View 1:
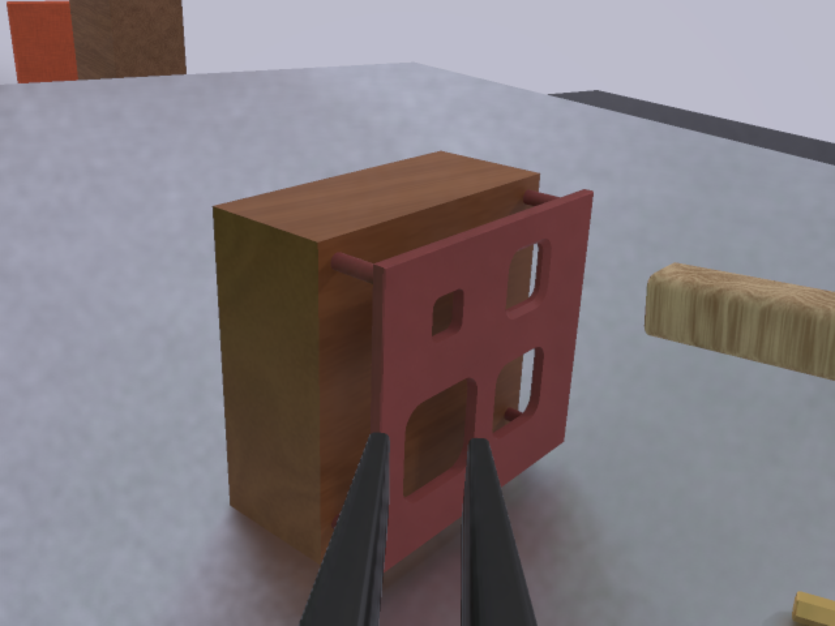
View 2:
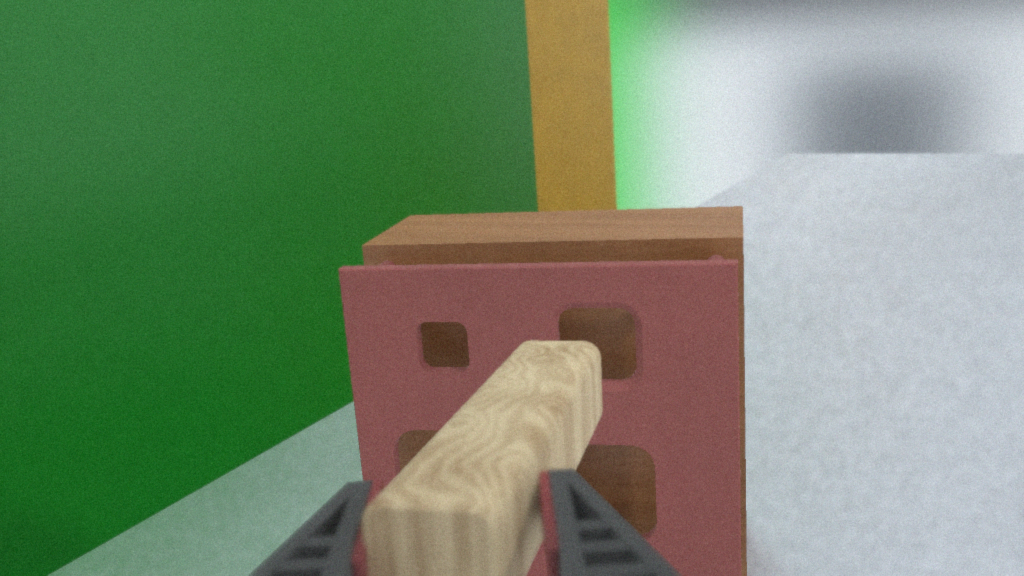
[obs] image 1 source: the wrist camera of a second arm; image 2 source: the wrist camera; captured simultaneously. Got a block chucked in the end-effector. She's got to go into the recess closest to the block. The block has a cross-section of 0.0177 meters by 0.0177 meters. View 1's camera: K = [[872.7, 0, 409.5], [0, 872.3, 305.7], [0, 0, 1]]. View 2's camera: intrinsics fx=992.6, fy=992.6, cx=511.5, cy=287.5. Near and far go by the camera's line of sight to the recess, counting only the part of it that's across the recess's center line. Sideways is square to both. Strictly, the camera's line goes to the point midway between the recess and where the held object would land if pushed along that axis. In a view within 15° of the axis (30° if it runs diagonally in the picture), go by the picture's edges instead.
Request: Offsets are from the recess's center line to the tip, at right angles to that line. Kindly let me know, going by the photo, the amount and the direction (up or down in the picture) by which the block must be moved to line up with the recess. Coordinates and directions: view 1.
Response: Down, 5.7 mm
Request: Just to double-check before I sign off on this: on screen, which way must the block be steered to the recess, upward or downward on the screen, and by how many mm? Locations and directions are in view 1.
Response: Downward, 5.7 mm
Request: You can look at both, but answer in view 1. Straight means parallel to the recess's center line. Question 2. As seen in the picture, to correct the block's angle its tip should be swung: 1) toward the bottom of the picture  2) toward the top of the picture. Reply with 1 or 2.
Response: 2
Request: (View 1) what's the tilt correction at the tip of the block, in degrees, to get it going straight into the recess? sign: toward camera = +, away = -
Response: +2°
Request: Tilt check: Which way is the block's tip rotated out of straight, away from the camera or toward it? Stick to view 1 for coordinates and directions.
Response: The tip is rotated 2° away from the camera.
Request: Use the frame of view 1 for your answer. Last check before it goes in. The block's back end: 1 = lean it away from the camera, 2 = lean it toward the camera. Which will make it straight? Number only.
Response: 1
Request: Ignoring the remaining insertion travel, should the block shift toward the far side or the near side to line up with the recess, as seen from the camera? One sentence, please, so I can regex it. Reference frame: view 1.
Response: It should shift toward the far side.
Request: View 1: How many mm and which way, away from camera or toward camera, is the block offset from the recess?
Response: 4.0 mm toward the camera.
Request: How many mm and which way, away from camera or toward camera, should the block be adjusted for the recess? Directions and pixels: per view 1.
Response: 4.0 mm away from the camera.
